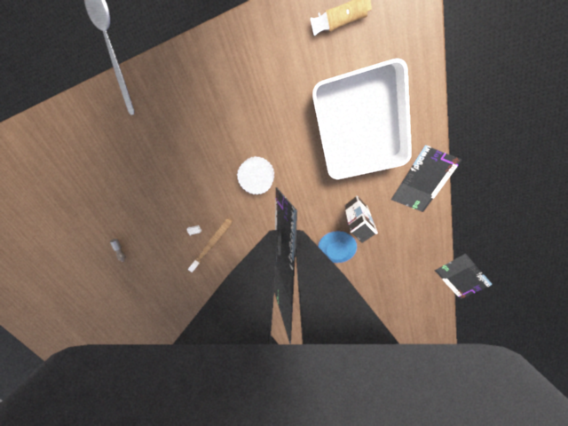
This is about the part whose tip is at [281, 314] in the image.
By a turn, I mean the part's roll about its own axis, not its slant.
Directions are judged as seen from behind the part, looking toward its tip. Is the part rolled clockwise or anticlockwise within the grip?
Anticlockwise
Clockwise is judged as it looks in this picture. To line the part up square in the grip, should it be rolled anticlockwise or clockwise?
Clockwise
